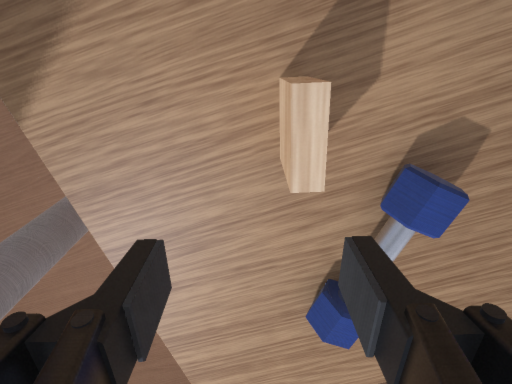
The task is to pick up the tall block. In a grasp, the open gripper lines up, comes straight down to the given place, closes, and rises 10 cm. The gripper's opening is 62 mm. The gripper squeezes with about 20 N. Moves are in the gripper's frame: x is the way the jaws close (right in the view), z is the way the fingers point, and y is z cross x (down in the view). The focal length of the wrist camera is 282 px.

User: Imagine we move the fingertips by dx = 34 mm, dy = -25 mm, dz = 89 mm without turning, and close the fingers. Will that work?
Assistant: Yes.
